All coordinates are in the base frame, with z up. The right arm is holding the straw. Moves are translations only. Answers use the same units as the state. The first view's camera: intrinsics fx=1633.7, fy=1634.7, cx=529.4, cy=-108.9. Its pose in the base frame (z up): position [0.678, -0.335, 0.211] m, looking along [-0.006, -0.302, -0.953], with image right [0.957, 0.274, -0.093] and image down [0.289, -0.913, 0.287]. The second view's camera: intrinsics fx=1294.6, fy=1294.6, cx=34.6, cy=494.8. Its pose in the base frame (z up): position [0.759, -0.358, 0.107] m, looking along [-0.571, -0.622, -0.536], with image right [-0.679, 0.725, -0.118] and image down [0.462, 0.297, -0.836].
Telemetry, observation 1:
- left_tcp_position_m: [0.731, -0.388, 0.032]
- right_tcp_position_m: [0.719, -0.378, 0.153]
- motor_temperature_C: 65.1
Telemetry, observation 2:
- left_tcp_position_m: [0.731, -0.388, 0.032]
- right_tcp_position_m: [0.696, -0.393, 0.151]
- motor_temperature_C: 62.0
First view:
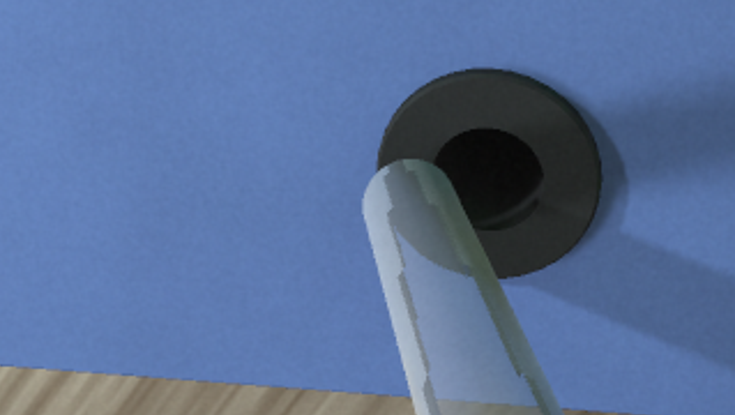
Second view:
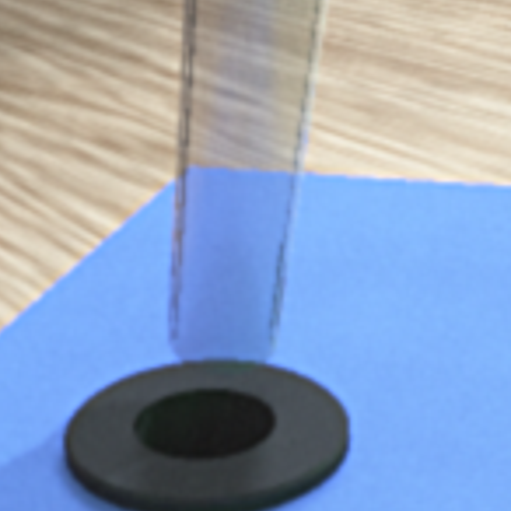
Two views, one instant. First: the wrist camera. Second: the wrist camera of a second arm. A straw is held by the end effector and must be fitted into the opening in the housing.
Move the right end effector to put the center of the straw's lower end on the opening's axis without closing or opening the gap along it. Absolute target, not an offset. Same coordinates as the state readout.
[0.703, -0.390, 0.151]
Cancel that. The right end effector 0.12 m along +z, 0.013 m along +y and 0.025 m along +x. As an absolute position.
[0.721, -0.380, 0.271]
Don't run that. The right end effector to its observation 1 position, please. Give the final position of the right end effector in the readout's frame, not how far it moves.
[0.719, -0.378, 0.153]
